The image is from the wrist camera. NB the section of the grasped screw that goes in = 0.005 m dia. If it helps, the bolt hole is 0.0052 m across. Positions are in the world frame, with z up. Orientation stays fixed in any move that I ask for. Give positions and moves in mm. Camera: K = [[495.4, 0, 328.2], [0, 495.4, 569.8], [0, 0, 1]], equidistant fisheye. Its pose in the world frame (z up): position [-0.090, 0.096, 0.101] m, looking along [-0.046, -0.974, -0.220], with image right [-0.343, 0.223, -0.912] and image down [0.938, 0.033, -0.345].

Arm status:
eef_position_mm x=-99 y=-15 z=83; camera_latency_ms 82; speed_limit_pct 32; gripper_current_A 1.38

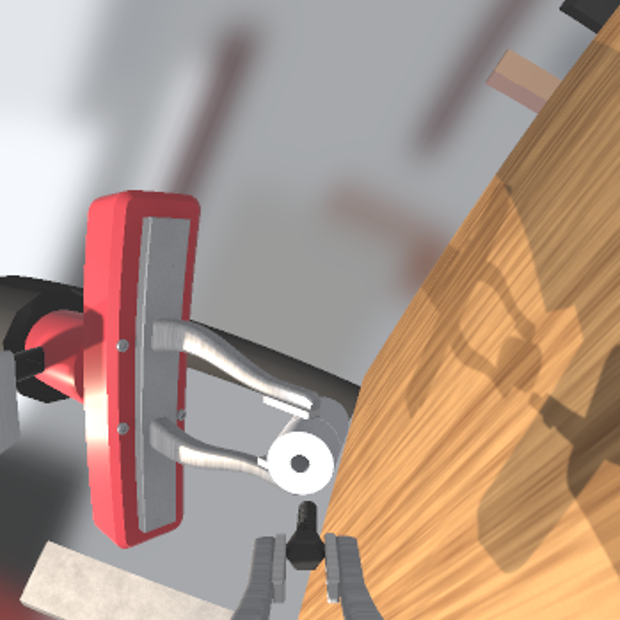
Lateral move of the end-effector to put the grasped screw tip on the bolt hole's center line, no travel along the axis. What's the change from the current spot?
x=-6 y=3 z=7
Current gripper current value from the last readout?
1.38 A
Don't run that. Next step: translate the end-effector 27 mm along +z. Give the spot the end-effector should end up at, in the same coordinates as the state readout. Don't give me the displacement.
x=-99 y=-15 z=110
